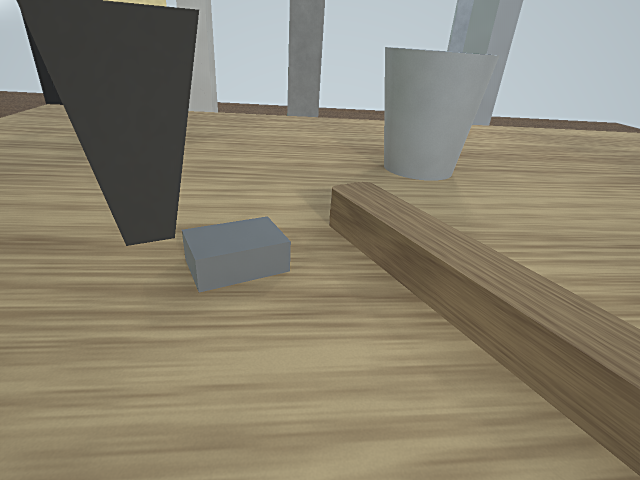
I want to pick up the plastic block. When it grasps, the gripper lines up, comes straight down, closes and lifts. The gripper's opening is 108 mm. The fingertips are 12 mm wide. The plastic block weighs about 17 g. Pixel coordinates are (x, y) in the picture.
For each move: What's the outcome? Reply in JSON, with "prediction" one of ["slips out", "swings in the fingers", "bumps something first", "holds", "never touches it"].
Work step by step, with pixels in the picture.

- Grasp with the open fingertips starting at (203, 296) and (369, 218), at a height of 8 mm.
Way in: a finger hits the hammer at (381, 196).
Answer: {"prediction": "bumps something first"}
